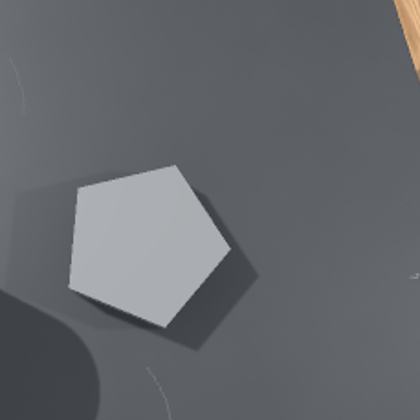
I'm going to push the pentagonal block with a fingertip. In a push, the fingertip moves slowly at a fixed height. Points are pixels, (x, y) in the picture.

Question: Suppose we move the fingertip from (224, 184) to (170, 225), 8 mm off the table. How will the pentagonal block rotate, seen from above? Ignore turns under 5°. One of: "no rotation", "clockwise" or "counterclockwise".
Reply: no rotation
